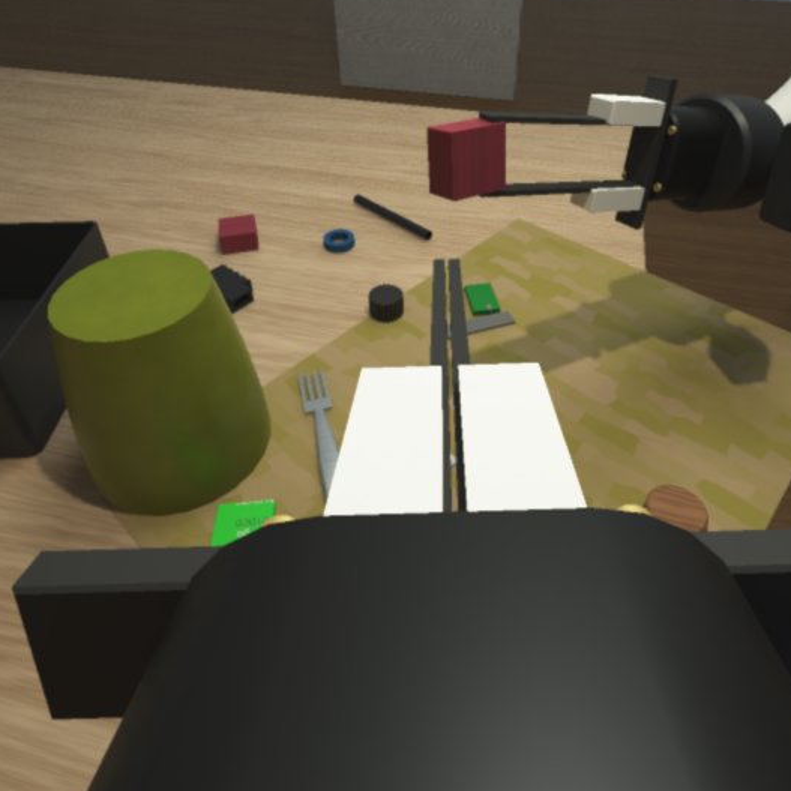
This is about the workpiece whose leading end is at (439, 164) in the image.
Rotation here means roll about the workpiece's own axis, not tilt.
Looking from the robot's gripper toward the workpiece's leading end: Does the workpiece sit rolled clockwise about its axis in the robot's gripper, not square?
Yes
